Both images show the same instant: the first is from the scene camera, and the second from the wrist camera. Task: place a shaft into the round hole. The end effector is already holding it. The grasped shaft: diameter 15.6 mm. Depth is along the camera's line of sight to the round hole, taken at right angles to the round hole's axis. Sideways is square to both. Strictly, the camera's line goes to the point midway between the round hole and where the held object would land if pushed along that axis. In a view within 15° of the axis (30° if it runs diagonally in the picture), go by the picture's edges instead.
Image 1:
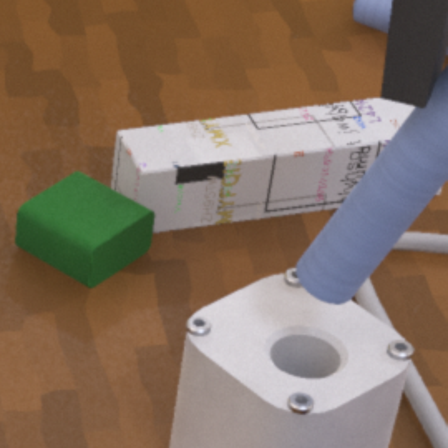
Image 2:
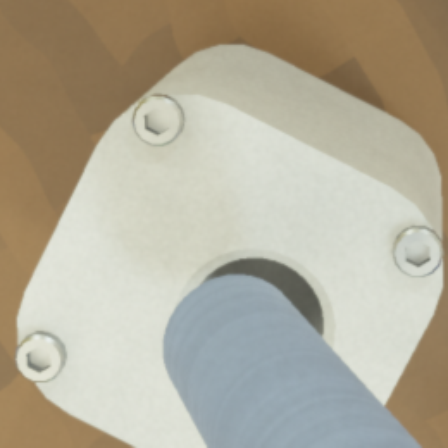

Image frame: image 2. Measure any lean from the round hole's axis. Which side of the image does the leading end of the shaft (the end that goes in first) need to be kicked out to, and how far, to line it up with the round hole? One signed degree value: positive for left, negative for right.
-19.1°

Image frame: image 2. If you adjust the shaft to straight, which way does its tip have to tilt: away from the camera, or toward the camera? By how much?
Toward the camera, 8.5 degrees

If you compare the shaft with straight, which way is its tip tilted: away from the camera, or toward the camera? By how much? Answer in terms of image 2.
Away from the camera, 8.5 degrees

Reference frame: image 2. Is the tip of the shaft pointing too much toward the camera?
No

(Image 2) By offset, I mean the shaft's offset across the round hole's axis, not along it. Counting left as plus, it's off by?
2.1 mm

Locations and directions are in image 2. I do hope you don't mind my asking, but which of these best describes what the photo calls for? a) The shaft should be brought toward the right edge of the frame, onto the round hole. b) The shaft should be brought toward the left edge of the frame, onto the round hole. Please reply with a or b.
a

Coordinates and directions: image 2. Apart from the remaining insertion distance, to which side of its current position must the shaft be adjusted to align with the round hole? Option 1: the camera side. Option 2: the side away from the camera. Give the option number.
2

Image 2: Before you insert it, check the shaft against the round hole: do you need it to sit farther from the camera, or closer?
Farther

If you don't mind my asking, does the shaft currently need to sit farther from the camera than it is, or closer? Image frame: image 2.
farther
